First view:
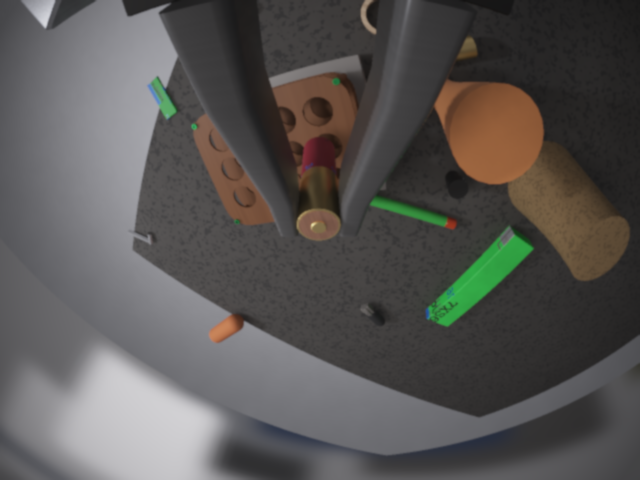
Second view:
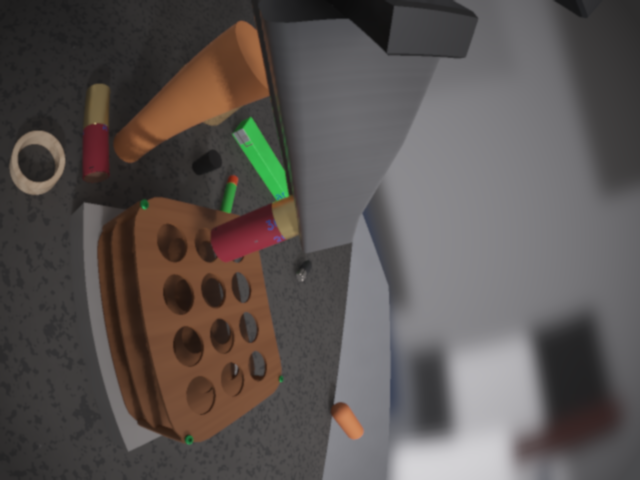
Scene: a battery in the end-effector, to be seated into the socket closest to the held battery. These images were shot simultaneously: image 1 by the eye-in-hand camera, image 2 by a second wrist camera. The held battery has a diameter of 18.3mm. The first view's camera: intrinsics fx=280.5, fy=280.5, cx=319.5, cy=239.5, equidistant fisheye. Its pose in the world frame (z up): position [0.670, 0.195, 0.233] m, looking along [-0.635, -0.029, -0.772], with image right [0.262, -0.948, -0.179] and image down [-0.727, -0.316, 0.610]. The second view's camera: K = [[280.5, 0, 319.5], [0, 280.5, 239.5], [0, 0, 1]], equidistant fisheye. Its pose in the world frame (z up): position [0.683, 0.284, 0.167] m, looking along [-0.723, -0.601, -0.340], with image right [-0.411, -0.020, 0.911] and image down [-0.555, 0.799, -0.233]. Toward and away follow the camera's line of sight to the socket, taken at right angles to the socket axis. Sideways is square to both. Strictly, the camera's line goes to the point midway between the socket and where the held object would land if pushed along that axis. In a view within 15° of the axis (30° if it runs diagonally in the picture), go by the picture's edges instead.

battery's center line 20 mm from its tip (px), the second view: [255, 230]
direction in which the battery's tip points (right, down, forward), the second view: [-0.93, 0.34, 0.13]
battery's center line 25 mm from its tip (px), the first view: [319, 172]
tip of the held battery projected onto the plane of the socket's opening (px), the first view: [322, 144]
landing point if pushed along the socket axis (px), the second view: [204, 250]
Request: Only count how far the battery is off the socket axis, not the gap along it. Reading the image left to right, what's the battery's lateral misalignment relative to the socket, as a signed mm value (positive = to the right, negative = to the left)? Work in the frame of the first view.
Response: -3.9 mm
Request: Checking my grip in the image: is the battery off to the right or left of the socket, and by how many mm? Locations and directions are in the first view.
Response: Left, 3.9 mm
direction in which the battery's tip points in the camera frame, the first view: [0.00, -0.73, 0.68]
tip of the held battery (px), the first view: [319, 150]
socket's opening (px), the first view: [327, 147]
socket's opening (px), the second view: [207, 245]
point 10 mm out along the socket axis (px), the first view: [325, 152]
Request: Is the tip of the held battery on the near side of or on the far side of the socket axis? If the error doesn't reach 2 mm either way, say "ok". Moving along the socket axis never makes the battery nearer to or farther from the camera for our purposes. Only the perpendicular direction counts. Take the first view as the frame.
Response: ok
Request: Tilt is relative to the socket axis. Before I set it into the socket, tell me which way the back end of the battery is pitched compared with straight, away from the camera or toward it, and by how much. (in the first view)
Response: Away from the camera by 3.6°
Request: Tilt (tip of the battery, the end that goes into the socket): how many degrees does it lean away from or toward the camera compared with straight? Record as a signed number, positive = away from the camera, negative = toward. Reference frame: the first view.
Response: -3.6°
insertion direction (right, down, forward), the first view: [0.18, -0.61, 0.77]
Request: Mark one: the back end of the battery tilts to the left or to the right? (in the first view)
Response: right
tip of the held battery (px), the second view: [220, 245]
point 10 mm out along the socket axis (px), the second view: [221, 240]
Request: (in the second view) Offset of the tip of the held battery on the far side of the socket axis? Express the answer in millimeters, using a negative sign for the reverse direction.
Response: -3.4
